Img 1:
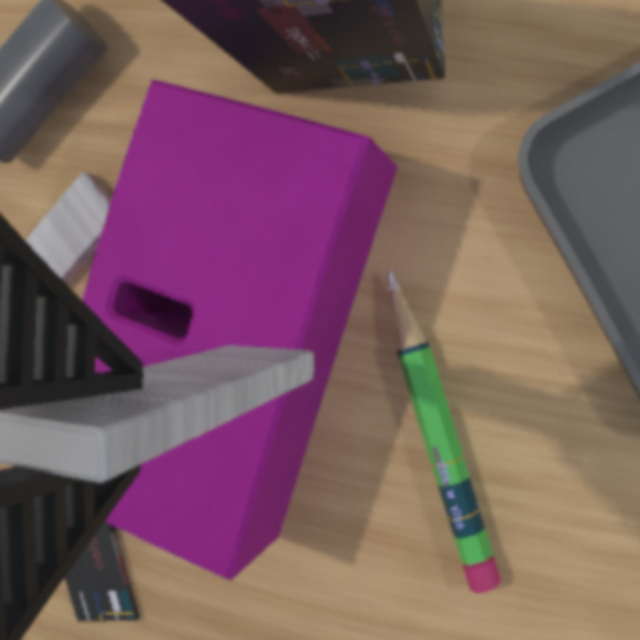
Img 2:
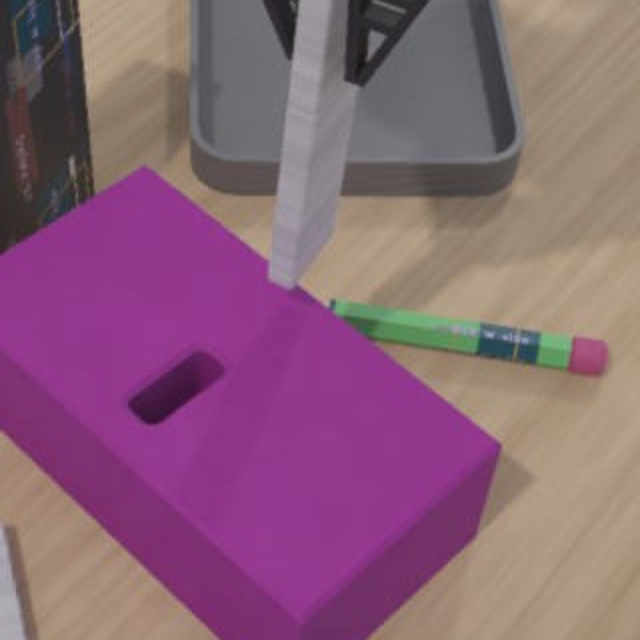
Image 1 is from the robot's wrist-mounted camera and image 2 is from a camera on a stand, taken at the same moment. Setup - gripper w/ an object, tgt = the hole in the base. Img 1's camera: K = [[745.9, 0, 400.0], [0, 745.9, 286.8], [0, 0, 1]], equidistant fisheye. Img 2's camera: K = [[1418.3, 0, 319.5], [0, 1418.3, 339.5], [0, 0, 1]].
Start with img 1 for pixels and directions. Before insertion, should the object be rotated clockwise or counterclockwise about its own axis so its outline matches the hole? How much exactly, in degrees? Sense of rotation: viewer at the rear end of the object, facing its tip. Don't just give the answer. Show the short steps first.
Across its tip, its midline runs from (269, 373) to (270, 351)
Matched to the hole, that would run from (266, 372) to (273, 351)
So it's rolled about 16° counterclockwise
=> 16 degrees clockwise
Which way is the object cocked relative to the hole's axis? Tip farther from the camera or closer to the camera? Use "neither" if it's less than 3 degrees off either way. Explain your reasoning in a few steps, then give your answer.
Tip at (269, 362)
50 mm back along its center line: (164, 399)
If it were straight, that would be at (167, 385)
The difference has a component of 5.2 px farther from the camera
At about 5.41 px/mm, that's 5.2 / 5.41 = 1.0 mm
Its rear end leans asin(1.0 / 50) = 1° that way, so its tip points closer to the camera
=> neither
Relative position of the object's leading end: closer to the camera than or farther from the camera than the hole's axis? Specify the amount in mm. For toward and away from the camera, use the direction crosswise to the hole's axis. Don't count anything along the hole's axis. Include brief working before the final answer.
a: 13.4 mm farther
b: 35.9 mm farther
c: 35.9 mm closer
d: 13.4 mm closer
Img 1: tip at (269, 362), hole at (149, 309)
Img 2: tip at (300, 256), hole at (177, 383)
Let g be the gap along the axis, d the offset away from img 1's camera, and s the offset downward in img 1
s ≈ 15.1 mm
In img 1 it looks -26.7 mm out along the axis: 0.48 g + 0.87 d - 0.07 s = -26.7
In img 2 it looks 28.1 mm out along the axis: 0.6 g - 0.73 d - 0.34 s = 28.1
Solving: g = 11.7 mm, d = -35.9 mm
=> c
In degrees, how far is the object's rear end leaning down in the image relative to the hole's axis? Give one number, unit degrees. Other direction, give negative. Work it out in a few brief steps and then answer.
Tip at (269, 362)
50 mm back along its center line: (164, 399)
If it were straight, that would be at (167, 385)
The difference has a component of 14.7 px down in the image
At about 6.2 px/mm, that's 14.7 / 6.2 = 2.4 mm
Its rear end leans asin(2.4 / 50) = 3° that way, so its tip points up in the image
=> 3
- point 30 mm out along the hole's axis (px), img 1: (85, 310)
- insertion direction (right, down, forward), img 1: [0.16, 0.02, 0.99]
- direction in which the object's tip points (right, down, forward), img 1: [0.18, -0.03, 0.98]
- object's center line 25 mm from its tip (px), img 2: (311, 182)
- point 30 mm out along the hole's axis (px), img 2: (175, 295)
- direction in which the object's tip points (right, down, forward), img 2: [-0.10, 0.59, 0.80]
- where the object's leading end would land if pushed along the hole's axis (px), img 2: (297, 290)
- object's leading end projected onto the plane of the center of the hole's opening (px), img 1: (286, 358)
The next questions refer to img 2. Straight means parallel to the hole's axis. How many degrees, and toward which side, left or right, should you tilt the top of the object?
2 degrees, left
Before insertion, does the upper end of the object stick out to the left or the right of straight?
right
